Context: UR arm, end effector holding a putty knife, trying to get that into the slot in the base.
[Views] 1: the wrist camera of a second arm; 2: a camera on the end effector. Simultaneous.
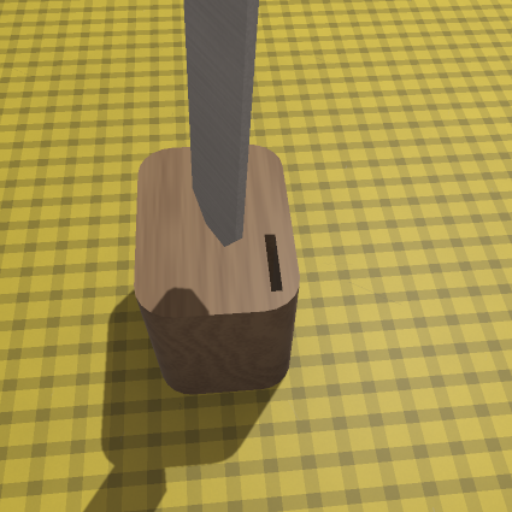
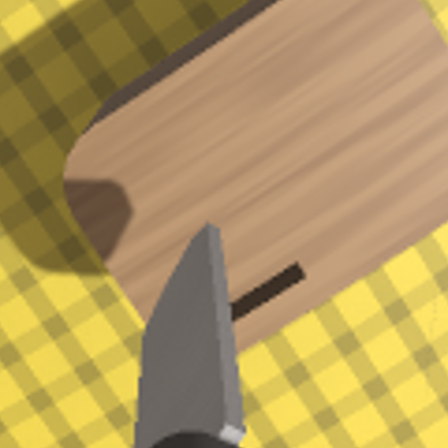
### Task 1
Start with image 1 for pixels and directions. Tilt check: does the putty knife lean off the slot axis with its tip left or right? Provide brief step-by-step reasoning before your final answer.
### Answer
Tip at (216, 234)
50 mm back along its center line: (217, 42)
If it were straight, that would be at (199, 41)
The difference has a component of 18.7 px right
At about 5.55 px/mm, that's 18.7 / 5.55 = 3.4 mm
Its rear end leans asin(3.4 / 50) = 4° that way, so its tip points left
Final answer: Left

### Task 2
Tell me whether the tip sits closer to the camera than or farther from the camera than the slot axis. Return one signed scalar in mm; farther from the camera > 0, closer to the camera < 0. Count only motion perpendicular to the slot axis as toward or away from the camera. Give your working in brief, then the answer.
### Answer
Image 1: tip at (216, 234), slot at (273, 261)
Image 2: tip at (180, 265), slot at (249, 302)
Let g be the gap along the axis, d the offset away from image 1's camera, and s the offset to the right in image 1
s ≈ -15.8 mm
In image 1 it looks 6.4 mm out along the axis: 0.64 g + 0.77 d + 0.06 s = 6.4
In image 2 it looks -10.3 mm across the axis (right is positive): 0.92 d + 0.38 s = -10.3
Solving: g = 17.1 mm, d = -4.7 mm
Final answer: -4.7

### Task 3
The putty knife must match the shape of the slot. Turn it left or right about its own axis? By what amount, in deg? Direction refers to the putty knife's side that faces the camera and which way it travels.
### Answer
Left, 29 degrees

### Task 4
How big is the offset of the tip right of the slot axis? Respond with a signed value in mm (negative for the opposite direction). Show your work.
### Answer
Tip at (216, 234), slot at (273, 261)
Gap along the axis ≈ 17.0 mm
Pushed straight in, it lands at (220, 274)
Its miss has a component of 53.2 px left
Scale that way ≈ 3.37 px/mm
Offset = 53.2 / 3.37 = 15.8 mm
Final answer: -15.8

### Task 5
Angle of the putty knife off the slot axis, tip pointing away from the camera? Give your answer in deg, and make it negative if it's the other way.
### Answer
0
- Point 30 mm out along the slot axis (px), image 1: (277, 183)
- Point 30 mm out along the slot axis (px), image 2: (254, 361)
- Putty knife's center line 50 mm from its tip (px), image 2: (182, 401)
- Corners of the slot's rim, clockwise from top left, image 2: (191, 326), (297, 261), (307, 276), (201, 341)
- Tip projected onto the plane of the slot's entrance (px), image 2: (183, 239)
